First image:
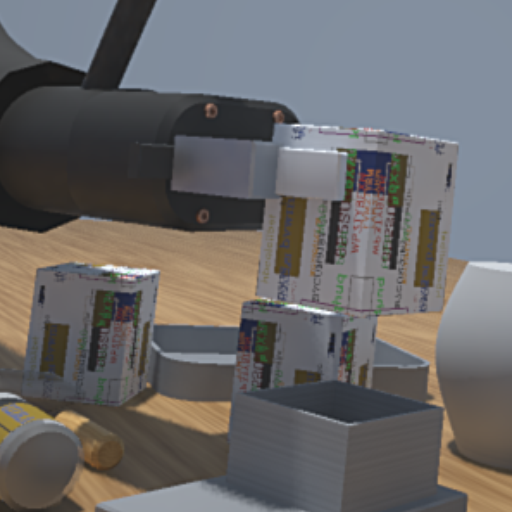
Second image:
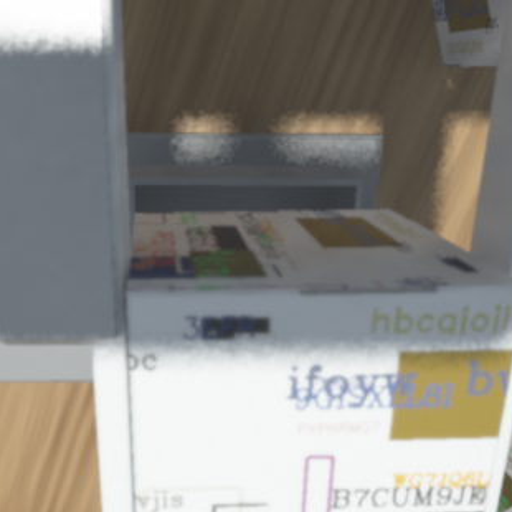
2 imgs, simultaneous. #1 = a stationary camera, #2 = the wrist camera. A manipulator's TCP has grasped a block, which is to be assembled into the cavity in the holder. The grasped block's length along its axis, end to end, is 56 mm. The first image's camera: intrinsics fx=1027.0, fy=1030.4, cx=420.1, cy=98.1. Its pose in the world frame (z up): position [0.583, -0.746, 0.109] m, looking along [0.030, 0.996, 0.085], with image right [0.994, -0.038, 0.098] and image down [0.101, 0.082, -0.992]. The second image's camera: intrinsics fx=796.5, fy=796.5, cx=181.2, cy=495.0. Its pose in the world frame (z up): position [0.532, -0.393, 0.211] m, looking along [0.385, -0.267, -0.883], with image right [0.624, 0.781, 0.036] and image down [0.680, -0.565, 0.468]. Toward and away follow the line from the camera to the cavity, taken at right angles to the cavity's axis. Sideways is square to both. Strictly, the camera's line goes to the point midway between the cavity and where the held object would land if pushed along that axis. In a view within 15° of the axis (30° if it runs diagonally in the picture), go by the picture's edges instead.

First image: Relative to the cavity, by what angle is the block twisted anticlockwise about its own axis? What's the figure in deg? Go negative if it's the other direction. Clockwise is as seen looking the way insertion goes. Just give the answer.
1
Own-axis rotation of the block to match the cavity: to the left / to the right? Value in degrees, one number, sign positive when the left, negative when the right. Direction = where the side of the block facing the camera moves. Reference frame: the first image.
1
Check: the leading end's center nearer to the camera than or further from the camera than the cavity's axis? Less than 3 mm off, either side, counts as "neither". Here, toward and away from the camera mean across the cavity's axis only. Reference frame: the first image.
neither
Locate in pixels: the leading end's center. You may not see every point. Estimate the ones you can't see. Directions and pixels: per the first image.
(350, 304)
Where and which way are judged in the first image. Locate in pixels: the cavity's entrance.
(341, 400)
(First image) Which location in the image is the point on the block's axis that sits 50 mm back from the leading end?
(365, 152)
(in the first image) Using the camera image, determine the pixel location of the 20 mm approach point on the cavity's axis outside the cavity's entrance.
(347, 337)
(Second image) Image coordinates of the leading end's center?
(259, 336)
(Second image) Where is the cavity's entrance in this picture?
(241, 297)
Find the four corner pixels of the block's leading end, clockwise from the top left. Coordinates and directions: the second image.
(134, 212), (391, 208), (366, 443), (143, 448)
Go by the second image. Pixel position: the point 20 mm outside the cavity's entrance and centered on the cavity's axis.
(252, 322)
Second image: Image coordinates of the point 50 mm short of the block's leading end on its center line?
(306, 450)
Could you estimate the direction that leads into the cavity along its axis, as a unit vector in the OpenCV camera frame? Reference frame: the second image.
[-0.04, -0.47, 0.88]
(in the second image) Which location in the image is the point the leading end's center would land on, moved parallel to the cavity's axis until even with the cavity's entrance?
(241, 295)
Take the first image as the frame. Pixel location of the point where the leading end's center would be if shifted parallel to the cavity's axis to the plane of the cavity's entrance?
(340, 399)
